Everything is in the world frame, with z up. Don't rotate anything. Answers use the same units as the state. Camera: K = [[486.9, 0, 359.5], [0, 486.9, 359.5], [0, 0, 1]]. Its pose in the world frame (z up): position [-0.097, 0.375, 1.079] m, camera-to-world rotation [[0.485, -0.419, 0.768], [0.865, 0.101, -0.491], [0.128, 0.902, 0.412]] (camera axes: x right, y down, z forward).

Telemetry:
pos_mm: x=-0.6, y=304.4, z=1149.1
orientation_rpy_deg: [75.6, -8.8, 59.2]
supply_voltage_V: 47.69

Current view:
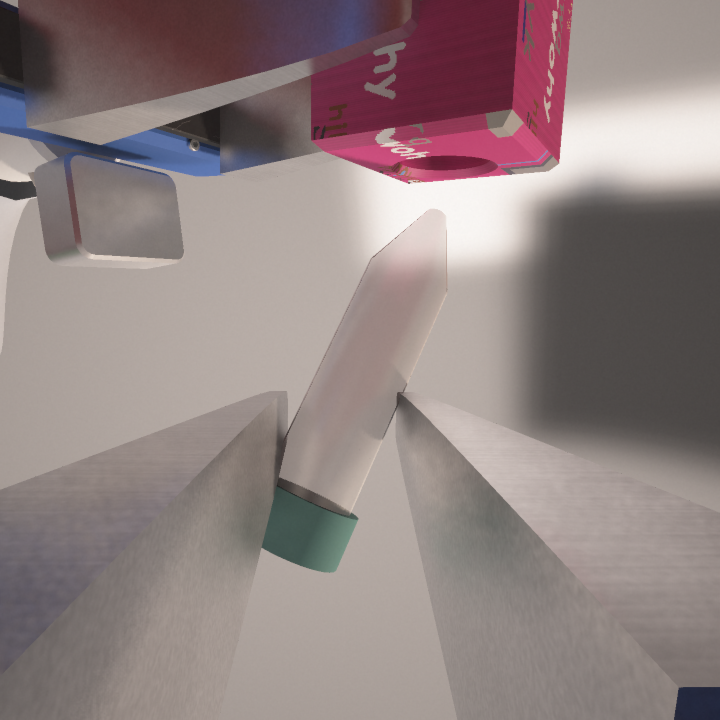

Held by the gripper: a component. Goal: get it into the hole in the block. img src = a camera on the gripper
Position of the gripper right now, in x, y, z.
x=-0.6, y=304.4, z=1149.1
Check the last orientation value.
[75.6, -8.8, 59.2]
